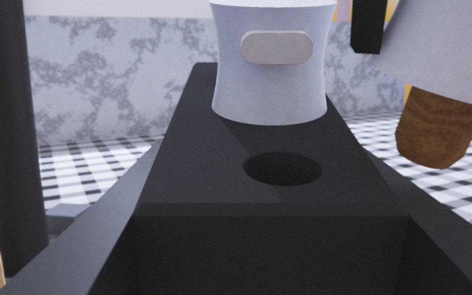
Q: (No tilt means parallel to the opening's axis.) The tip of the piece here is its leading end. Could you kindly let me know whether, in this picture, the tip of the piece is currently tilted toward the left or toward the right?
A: The tip is tilted toward the left.
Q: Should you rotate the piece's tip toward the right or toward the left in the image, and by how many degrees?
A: Toward the right, 10°
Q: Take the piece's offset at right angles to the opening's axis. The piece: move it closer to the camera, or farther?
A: Closer
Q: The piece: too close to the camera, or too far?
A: Too far
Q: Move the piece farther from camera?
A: No
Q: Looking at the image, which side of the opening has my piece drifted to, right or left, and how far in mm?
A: Right, 28.2 mm
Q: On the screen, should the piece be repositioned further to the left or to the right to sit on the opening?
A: It should be repositioned further to the left.
